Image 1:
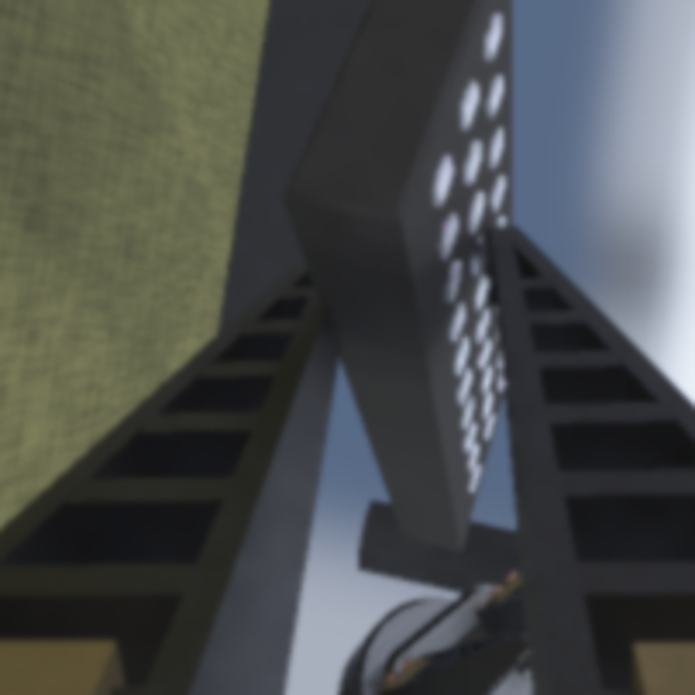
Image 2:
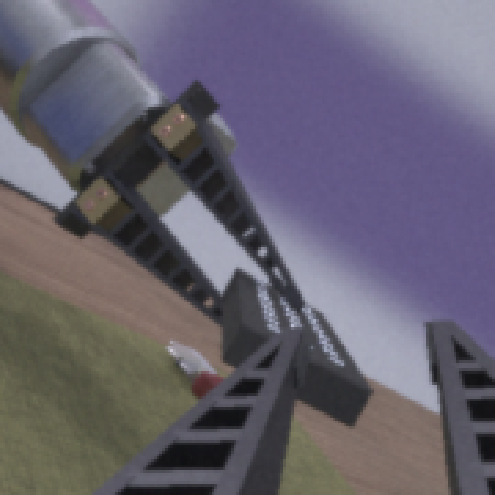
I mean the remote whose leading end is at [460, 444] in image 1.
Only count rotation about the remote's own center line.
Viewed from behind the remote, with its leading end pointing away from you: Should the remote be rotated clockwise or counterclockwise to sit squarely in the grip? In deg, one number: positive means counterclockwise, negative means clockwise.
17.7
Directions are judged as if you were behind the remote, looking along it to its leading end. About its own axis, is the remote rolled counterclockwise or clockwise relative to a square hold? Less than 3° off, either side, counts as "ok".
Clockwise
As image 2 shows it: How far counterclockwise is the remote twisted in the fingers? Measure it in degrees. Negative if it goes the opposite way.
17.7
